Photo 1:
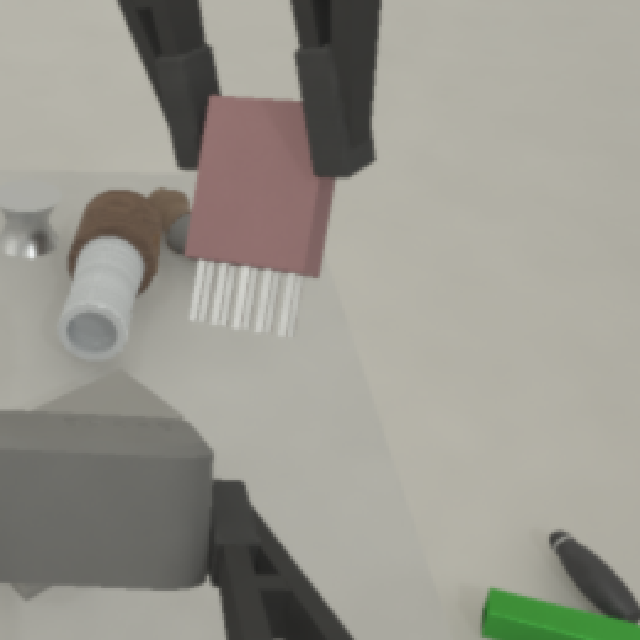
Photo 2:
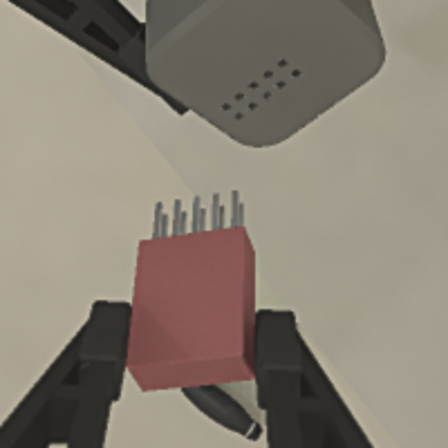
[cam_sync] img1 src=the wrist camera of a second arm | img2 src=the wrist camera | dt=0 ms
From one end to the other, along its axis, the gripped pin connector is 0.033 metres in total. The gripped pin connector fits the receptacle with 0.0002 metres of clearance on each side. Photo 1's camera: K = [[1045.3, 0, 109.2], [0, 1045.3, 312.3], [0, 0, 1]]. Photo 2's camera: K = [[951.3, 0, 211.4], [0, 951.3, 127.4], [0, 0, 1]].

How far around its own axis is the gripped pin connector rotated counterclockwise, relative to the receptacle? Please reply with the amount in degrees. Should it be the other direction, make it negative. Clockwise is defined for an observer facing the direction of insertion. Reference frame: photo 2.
-29
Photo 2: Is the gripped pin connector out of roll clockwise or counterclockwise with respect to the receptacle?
Clockwise
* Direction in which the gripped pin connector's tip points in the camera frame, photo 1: [-0.16, 0.99, 0.04]
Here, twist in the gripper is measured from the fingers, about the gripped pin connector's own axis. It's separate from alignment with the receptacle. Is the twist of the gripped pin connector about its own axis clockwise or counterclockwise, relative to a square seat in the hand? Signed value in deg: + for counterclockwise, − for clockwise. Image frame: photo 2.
18
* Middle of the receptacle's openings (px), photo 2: (260, 91)
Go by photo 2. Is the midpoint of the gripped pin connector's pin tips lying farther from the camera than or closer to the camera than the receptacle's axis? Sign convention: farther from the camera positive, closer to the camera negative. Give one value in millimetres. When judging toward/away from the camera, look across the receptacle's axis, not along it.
11.9
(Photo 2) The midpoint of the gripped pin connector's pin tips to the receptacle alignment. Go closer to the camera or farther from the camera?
Closer
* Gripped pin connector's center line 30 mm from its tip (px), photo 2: (191, 354)
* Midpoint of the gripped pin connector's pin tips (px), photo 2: (200, 204)
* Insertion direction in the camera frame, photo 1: [-0.05, 1.00, 0.01]
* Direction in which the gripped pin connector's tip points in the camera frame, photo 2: [0.03, -0.72, 0.69]
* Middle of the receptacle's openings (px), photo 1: (118, 424)
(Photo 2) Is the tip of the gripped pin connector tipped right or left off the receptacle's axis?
Right
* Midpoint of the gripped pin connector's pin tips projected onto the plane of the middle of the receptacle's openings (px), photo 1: (236, 429)
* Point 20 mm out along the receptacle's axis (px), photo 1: (125, 288)
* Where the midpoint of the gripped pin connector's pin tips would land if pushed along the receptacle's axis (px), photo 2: (196, 145)
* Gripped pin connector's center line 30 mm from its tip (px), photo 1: (274, 127)
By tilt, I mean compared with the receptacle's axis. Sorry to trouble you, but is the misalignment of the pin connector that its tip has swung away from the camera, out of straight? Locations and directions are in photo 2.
No
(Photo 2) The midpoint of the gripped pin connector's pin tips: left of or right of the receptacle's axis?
Left
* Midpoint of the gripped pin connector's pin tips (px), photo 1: (241, 328)
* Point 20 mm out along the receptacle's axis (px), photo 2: (272, 170)
